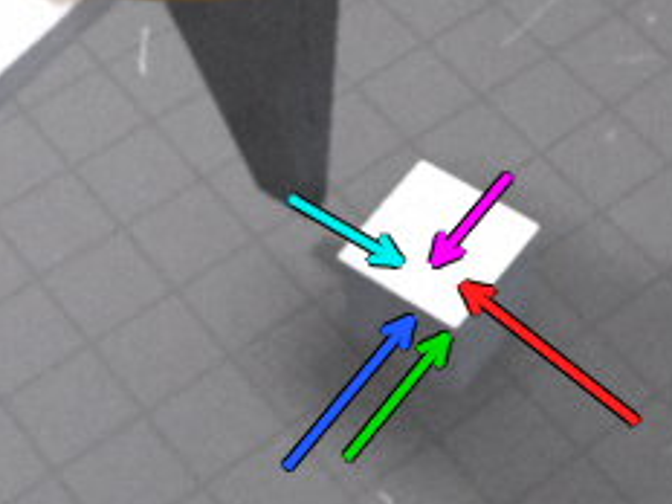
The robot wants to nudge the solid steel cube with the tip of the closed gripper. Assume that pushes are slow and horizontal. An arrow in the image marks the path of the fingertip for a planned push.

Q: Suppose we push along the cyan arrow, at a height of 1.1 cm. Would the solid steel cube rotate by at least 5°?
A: No
